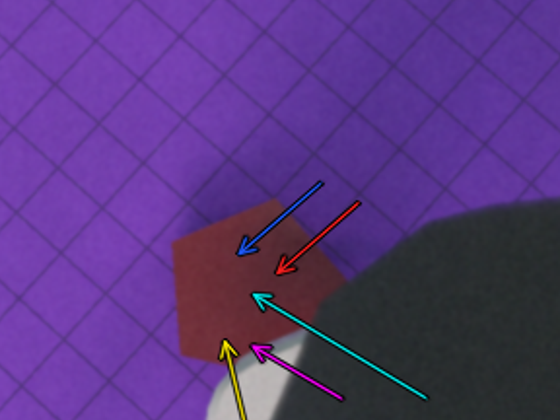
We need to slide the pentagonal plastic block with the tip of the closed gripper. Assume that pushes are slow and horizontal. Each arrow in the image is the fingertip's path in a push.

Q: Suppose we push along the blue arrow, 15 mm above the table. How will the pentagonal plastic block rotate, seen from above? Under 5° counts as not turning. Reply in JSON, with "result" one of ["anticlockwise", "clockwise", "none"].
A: {"result": "anticlockwise"}
